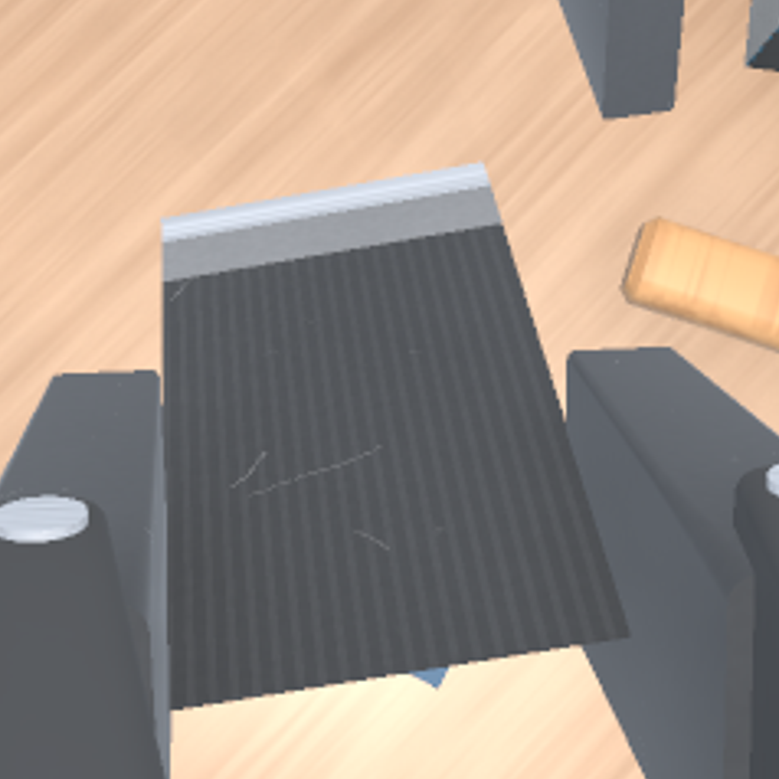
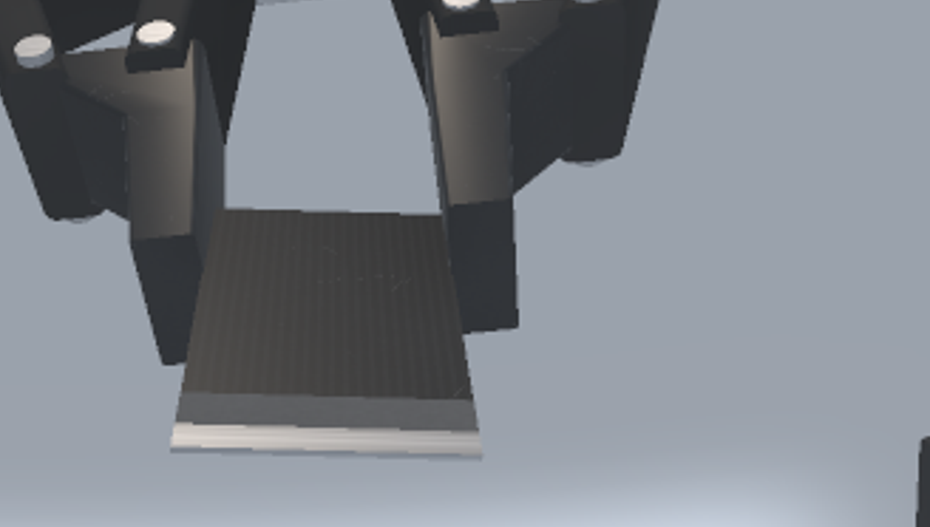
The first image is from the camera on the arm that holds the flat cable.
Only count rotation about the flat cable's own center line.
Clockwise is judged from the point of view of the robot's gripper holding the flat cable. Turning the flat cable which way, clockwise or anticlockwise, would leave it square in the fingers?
clockwise
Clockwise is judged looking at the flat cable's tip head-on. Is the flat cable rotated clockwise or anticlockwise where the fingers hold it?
clockwise
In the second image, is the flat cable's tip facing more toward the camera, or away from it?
toward
